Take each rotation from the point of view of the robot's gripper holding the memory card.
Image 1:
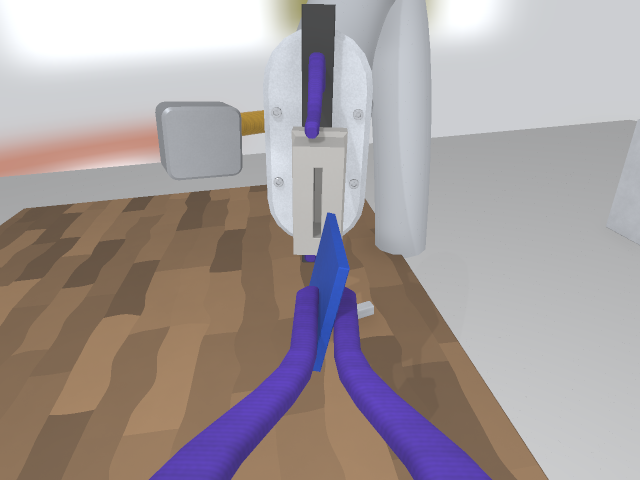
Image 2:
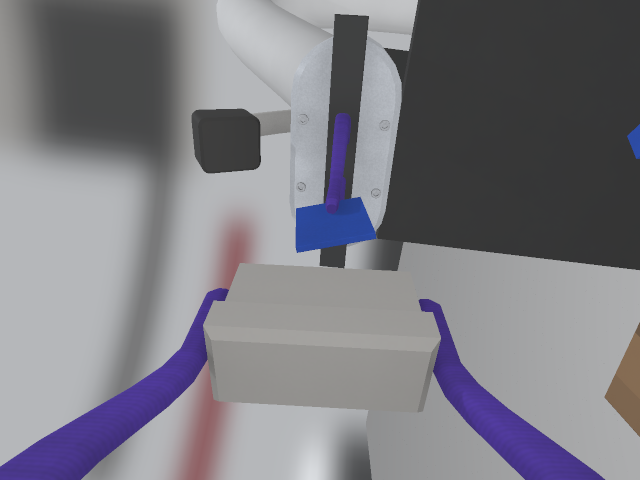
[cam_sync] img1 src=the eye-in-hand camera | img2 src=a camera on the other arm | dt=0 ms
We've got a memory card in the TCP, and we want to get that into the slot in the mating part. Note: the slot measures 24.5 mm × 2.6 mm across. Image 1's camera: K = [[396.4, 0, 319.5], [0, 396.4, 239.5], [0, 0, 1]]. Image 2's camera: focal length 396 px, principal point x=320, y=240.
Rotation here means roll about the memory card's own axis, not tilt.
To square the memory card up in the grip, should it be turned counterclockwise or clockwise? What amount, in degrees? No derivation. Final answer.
Counterclockwise, 13 deg
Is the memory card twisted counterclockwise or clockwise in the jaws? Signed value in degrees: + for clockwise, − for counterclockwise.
13
